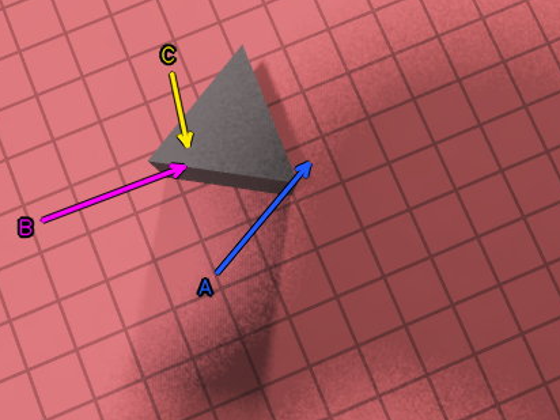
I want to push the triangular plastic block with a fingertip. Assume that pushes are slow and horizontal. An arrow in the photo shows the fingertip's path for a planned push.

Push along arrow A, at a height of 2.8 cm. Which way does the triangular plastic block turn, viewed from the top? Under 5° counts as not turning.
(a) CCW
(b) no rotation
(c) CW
a
